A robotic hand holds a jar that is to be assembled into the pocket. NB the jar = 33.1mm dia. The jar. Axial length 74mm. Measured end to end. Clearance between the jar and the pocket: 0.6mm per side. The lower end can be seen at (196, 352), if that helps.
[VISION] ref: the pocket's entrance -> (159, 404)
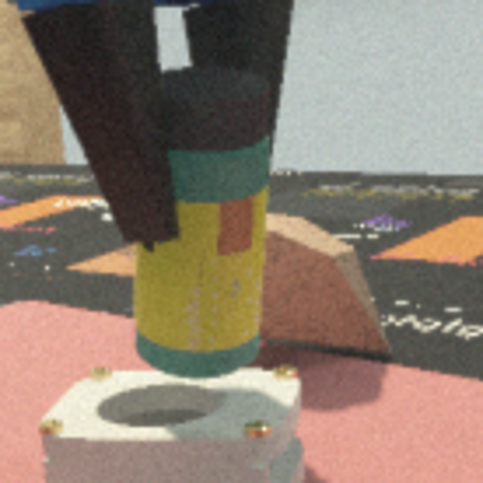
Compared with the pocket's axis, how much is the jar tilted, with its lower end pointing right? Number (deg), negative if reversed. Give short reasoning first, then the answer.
Lower end at (196, 352)
50 mm back along its center line: (201, 177)
If it were straight, that would be at (180, 168)
The difference has a component of 19.0 px right
At about 3.93 px/mm, that's 19.0 / 3.93 = 4.8 mm
Its upper end leans asin(4.8 / 50) = 6° that way, so its lower end points left
So: -6

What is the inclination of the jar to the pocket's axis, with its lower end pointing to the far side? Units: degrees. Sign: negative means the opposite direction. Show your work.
If it were straight, the jar would be seen about 73° from end-on
It's seen about 62° from end-on
Its upper end leans 73 - 62 = 11° to the near side, so its lower end points to the far side
So: 11

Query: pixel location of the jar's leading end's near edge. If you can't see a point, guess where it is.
(198, 379)

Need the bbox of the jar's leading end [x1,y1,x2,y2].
[142, 328, 250, 379]

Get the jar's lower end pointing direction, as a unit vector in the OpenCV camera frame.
[0.00, 0.89, 0.45]

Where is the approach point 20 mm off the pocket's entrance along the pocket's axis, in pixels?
(152, 333)

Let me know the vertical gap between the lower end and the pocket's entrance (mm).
12.2

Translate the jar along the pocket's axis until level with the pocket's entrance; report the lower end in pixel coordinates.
(199, 395)
